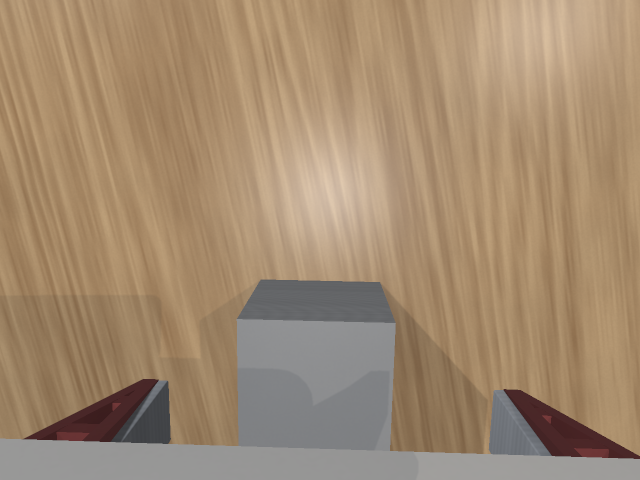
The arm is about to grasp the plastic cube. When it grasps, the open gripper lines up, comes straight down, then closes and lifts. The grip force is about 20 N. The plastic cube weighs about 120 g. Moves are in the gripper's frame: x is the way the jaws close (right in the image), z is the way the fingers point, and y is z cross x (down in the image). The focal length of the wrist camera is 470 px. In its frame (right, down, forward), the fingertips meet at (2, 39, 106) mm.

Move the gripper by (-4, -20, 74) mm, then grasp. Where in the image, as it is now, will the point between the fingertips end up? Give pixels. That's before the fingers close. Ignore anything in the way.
(321, 257)

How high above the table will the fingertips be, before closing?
23 mm

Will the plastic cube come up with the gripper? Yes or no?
No

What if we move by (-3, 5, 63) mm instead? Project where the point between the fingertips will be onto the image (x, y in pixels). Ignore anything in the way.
(321, 333)

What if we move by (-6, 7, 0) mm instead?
(302, 441)

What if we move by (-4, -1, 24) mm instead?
(316, 364)

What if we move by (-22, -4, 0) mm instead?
(232, 395)
